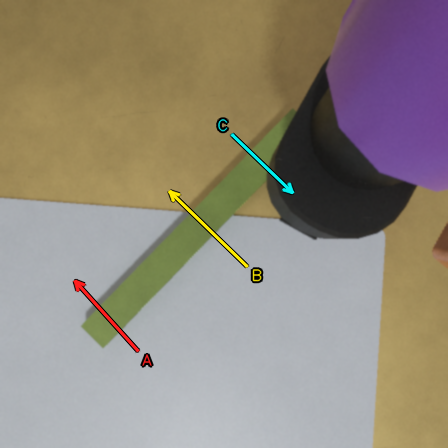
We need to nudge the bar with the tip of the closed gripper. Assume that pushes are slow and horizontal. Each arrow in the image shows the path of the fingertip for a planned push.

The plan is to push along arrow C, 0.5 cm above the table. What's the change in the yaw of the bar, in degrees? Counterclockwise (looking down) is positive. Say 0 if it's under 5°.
-23
